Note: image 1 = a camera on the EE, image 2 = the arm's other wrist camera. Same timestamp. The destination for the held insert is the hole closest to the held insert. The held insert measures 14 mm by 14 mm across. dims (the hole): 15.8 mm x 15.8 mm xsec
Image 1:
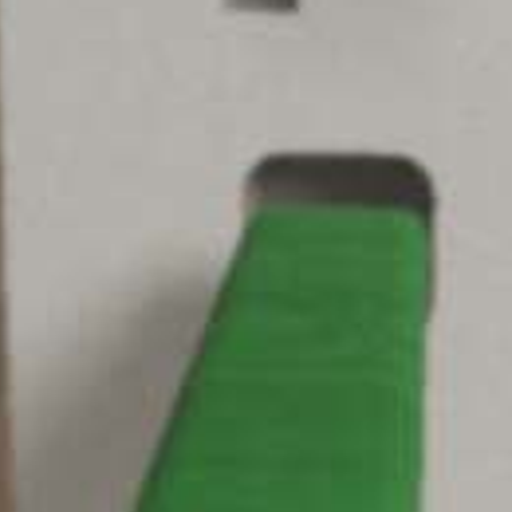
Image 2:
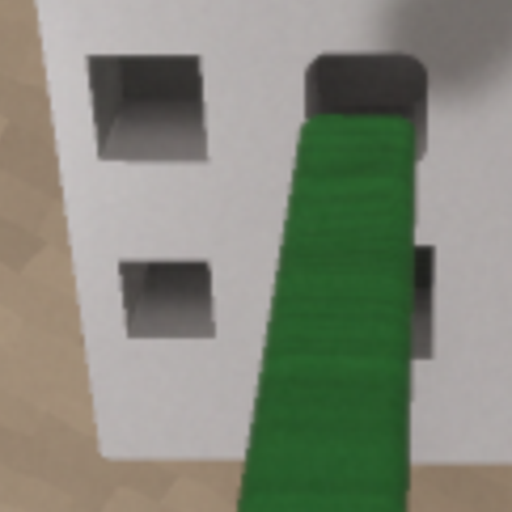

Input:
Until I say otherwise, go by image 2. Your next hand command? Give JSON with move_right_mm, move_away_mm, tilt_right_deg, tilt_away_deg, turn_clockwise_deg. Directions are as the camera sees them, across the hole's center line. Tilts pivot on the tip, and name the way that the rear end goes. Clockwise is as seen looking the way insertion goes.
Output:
{"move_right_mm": 0.4, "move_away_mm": 0.4, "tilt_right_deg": 0, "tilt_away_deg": 0, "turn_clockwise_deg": 0}
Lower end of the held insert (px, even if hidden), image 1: (334, 297)
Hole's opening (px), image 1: (338, 248)
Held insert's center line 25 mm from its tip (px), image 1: (320, 375)
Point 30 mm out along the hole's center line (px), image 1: (321, 330)
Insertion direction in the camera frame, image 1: [0.01, -0.27, 0.96]
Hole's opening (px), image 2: (366, 112)
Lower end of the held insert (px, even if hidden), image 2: (358, 167)
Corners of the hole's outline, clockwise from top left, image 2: (303, 52), (429, 53), (426, 169), (307, 168)
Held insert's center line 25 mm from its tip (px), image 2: (349, 270)
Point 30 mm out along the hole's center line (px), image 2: (357, 222)
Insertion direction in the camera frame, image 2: [0.02, -0.62, 0.78]
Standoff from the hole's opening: 16.9 mm
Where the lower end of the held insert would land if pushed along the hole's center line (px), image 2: (363, 109)
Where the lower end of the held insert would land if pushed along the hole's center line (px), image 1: (343, 254)
